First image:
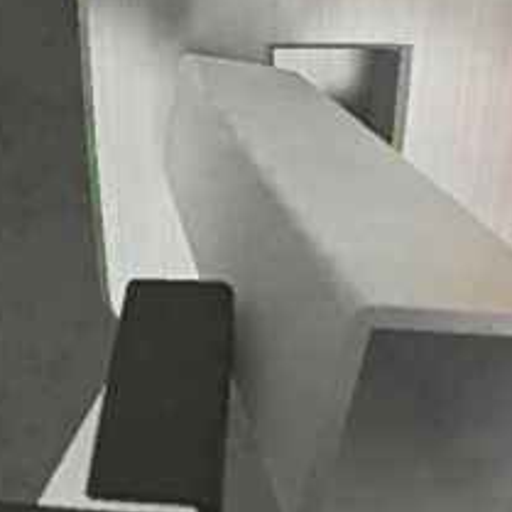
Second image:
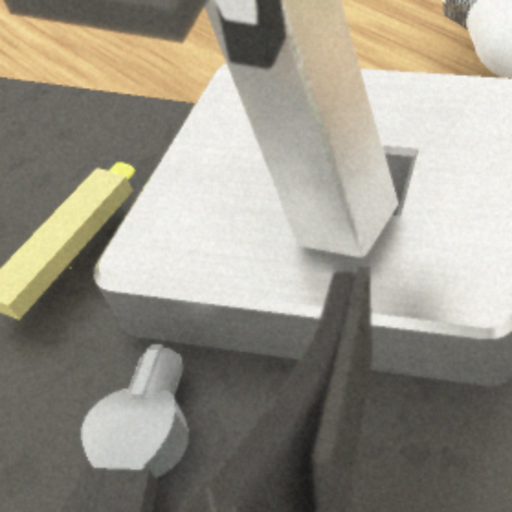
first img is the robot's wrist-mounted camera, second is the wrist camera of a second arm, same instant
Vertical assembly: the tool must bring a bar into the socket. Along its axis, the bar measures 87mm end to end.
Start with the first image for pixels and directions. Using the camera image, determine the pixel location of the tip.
(230, 121)
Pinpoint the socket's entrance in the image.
(336, 112)
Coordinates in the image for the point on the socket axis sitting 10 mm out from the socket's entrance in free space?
(347, 137)
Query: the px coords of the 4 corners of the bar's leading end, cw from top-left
(181, 52), (301, 71), (277, 186), (160, 171)
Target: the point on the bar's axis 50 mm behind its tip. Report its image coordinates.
(311, 238)
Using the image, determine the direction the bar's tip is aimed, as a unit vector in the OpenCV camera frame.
[-0.25, -0.34, 0.91]
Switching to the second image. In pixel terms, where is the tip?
(348, 222)
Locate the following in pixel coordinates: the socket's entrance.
(366, 176)
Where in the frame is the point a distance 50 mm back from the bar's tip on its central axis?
(290, 50)
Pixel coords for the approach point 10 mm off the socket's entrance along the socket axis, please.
(361, 150)
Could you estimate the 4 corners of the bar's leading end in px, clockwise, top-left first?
(333, 191), (400, 201), (364, 258), (294, 245)
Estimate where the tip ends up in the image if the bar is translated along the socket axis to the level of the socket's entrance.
(349, 229)
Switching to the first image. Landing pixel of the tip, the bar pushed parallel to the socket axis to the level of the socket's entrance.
(230, 115)
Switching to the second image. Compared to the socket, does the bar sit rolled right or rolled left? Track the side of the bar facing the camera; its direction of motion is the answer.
left
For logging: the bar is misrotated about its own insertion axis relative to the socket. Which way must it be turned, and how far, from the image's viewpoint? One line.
counterclockwise 12 degrees
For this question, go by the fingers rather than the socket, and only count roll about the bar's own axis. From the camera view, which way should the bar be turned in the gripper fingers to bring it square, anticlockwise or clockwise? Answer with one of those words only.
anticlockwise
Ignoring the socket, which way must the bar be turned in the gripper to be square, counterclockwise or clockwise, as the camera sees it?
It must be turned counterclockwise in the gripper.
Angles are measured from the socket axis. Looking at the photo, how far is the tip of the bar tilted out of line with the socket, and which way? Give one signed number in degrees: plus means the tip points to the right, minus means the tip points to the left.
5°
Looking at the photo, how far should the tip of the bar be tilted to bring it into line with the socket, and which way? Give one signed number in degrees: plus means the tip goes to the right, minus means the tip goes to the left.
-5°
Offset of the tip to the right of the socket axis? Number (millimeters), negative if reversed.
-6.8
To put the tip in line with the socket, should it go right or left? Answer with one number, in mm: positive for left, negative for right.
-6.8
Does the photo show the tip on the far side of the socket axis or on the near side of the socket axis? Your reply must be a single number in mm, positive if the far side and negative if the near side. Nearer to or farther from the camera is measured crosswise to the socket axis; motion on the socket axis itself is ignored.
-16.5
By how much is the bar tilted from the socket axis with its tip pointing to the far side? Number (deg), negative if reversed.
-10
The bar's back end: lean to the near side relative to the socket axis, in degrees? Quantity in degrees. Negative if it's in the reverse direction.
-10
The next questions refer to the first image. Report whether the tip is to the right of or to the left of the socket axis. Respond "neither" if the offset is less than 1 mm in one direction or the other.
left
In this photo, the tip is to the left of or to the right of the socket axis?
left
